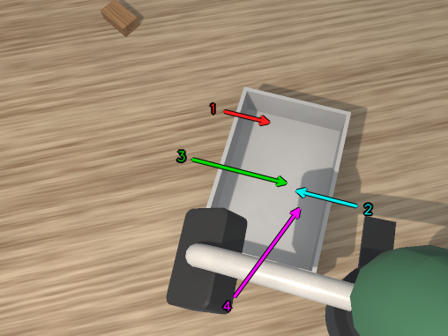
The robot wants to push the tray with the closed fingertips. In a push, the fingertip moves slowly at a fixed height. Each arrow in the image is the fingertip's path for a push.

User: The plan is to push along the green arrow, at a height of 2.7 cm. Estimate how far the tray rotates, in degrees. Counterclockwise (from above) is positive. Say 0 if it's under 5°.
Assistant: 0

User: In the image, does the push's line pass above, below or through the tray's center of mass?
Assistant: Through it

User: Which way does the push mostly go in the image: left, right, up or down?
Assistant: right

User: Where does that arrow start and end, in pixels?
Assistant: From (193, 159) to (285, 182)
